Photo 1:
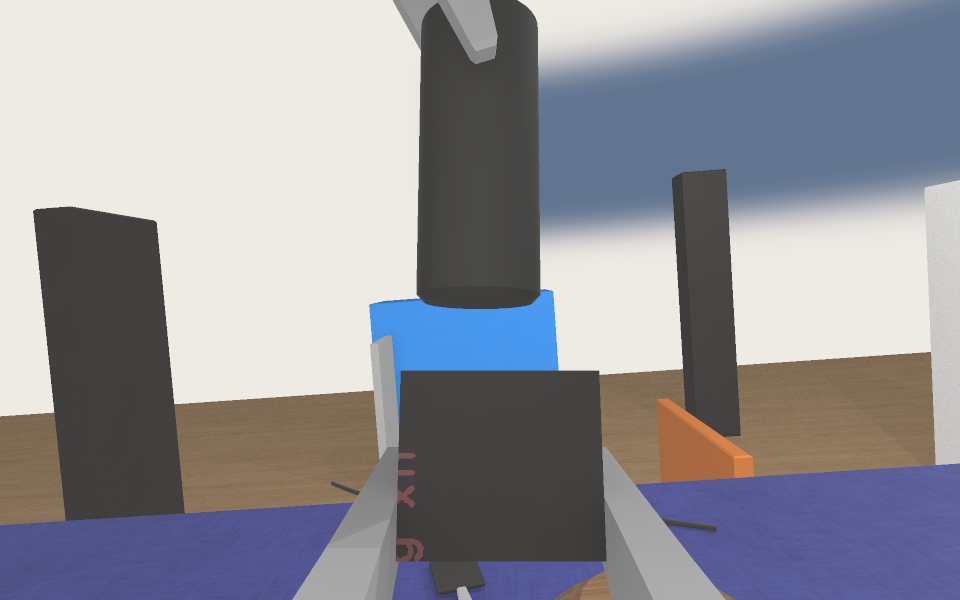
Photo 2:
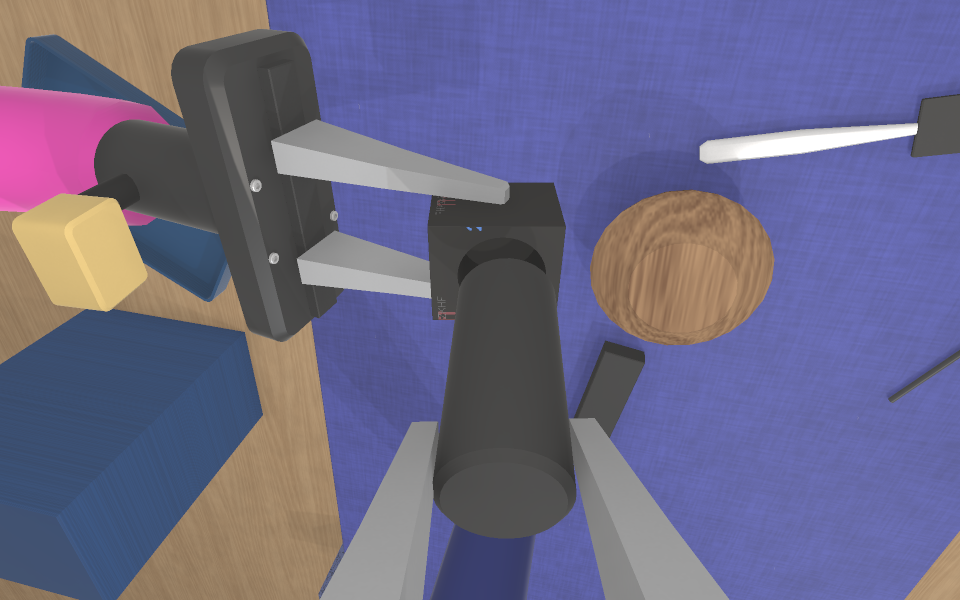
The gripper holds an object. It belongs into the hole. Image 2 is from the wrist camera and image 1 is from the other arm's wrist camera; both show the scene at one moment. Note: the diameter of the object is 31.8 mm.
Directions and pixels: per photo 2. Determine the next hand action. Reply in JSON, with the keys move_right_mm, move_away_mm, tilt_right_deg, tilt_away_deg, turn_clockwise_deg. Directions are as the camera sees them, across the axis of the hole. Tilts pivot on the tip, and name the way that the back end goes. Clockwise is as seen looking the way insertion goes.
{"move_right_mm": -1.2, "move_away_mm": 4.4, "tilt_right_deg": 3, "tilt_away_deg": 0, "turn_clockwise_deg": 0}
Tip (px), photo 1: x=478, y=303
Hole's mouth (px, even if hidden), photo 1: x=496, y=376
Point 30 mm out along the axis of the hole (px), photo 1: x=495, y=259
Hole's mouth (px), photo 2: x=501, y=276
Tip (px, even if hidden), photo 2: x=506, y=296
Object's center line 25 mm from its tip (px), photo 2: x=505, y=345
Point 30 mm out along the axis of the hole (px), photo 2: x=505, y=328
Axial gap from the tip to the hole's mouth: 18.7 mm
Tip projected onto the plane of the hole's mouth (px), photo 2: x=504, y=265
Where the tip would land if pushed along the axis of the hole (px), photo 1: x=478, y=376
